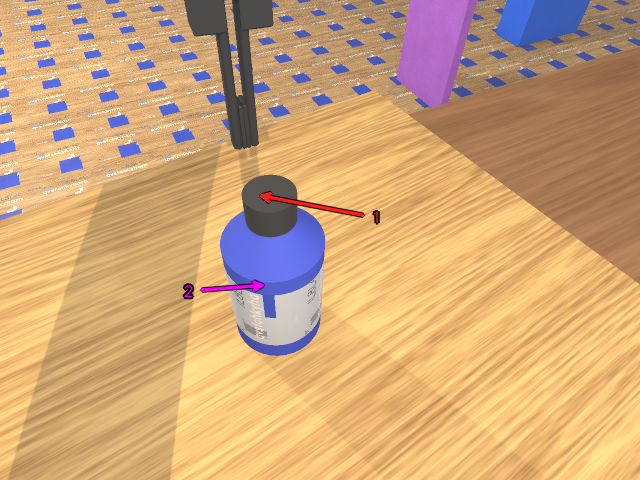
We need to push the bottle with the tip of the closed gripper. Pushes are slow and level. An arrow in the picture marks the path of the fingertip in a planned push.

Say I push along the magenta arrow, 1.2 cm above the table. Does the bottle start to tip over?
No.

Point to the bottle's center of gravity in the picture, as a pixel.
(275, 275)
